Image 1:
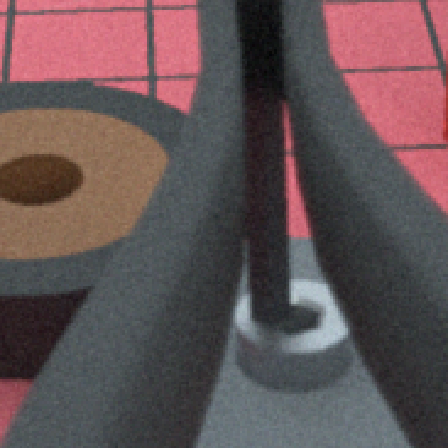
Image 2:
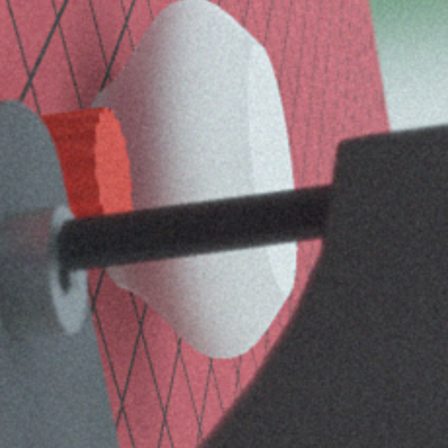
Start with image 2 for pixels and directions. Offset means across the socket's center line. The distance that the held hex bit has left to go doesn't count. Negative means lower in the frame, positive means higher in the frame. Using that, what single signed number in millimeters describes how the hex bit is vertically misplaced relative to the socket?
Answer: +2.0 mm
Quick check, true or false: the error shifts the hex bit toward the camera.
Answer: True
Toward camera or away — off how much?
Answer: 1.2 mm toward the camera.
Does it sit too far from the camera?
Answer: No.
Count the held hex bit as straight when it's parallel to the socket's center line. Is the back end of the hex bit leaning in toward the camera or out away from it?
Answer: toward
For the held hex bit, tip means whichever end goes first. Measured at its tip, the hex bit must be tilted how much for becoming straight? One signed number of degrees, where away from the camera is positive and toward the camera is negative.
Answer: -4°
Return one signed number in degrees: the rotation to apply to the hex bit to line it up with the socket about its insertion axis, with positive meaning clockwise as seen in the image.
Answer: 11
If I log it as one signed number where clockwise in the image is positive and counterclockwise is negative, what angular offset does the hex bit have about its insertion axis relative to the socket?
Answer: -11°
